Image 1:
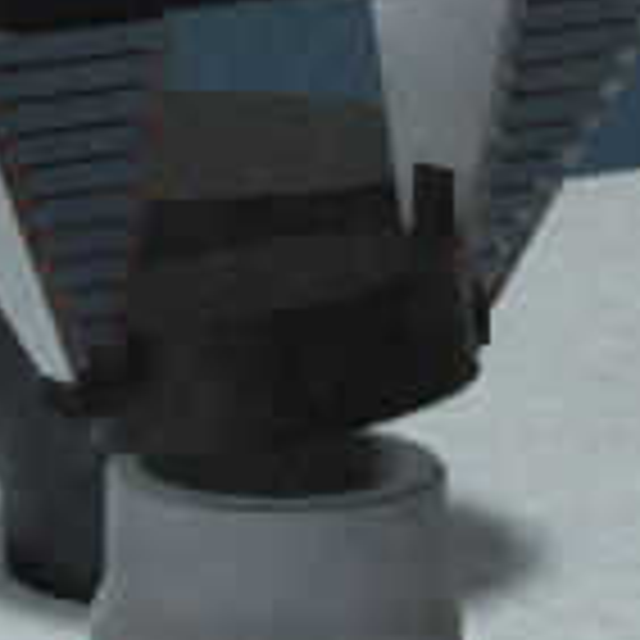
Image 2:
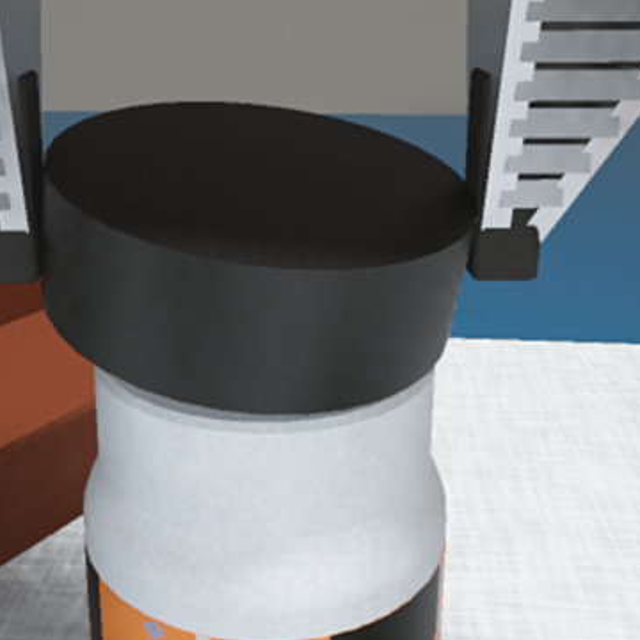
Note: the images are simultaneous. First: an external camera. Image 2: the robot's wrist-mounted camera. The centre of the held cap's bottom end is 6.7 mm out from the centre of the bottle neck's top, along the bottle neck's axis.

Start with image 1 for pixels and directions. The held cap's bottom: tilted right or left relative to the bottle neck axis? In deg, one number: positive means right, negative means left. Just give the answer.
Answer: 11
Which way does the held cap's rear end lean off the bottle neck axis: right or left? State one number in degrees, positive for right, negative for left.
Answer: -11
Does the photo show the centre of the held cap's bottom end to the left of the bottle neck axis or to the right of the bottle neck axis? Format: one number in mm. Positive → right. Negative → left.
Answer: 1
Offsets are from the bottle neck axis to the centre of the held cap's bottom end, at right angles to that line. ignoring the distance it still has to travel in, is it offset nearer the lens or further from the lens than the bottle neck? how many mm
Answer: further from the lens, 2 mm
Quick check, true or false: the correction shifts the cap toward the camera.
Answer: True
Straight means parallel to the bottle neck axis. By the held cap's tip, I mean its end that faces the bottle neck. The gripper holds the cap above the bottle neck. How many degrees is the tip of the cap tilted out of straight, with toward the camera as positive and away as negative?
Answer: +2°
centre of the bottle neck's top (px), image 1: (276, 461)
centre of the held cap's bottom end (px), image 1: (286, 403)
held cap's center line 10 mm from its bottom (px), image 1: (271, 323)
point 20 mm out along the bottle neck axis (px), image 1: (277, 299)
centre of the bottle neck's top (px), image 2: (264, 342)
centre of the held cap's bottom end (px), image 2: (247, 292)
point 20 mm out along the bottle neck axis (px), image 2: (263, 181)
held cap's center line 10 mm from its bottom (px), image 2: (256, 215)
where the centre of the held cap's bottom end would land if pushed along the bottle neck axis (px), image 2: (247, 345)
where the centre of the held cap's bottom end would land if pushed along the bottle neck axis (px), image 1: (285, 457)
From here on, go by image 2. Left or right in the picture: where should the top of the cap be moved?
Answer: Left
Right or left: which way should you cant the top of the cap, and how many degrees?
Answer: Left, 7 degrees
